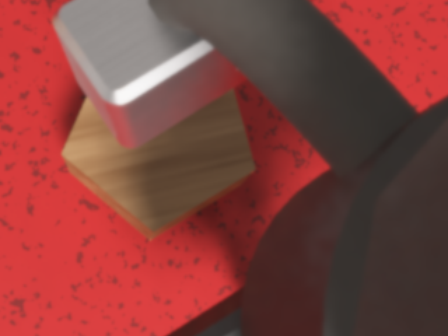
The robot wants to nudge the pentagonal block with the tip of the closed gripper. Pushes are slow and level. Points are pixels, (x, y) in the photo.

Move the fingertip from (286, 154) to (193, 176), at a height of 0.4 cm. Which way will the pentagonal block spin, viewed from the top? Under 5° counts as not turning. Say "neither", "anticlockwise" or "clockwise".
clockwise
